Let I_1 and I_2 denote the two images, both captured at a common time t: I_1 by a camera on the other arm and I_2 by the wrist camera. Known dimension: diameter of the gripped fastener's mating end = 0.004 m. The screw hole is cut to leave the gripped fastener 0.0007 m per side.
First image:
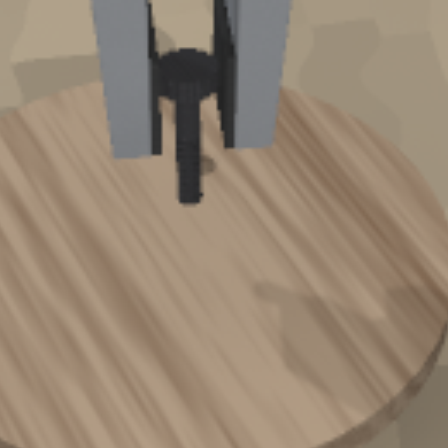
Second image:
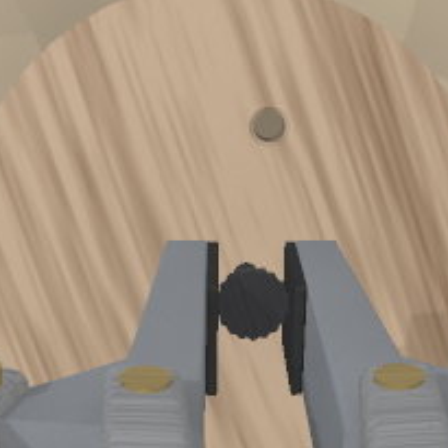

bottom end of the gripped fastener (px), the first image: (190, 198)
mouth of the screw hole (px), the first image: (199, 161)
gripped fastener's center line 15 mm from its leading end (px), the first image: (187, 117)
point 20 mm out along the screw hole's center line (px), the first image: (198, 68)
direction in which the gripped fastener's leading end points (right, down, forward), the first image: [0.02, 0.74, 0.67]
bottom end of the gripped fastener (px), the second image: (246, 274)
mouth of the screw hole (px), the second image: (269, 127)
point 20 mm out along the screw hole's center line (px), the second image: (277, 143)
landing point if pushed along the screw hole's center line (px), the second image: (244, 254)
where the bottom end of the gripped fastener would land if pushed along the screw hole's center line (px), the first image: (191, 254)

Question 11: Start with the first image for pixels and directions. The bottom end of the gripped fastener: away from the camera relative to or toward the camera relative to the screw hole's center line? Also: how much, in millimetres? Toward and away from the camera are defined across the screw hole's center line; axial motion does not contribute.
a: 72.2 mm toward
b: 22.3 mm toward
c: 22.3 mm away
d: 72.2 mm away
b

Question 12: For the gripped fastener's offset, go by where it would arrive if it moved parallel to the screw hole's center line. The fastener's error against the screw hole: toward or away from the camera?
Toward

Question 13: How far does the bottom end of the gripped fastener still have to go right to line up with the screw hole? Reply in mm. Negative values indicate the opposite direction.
1.7

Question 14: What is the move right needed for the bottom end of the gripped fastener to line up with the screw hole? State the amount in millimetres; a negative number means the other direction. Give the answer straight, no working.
1.7

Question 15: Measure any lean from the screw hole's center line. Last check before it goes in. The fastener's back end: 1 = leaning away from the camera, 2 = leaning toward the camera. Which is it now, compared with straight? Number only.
1

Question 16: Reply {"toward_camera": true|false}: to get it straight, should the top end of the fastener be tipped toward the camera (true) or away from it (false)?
{"toward_camera": true}
